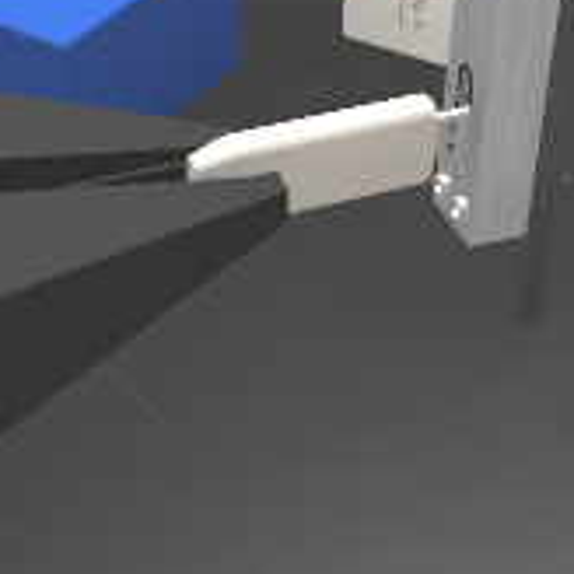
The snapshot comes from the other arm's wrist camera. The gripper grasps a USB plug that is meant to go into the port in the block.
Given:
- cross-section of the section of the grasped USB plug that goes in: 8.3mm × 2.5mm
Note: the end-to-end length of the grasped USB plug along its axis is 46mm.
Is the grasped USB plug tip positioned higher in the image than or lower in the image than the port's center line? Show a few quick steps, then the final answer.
Tip at (466, 128), port at (464, 94)
Gap along the axis ≈ 1.4 mm
Pushed straight in, it lands at (474, 127)
Its miss has a component of 33.8 px down in the image
Scale that way ≈ 6.29 px/mm
Offset = 33.8 / 6.29 = 5.4 mm
=> Lower
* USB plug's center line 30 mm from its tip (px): (291, 167)
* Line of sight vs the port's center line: 66°
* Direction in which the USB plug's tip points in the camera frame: [0.95, -0.23, 0.23]
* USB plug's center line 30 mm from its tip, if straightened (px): (288, 163)
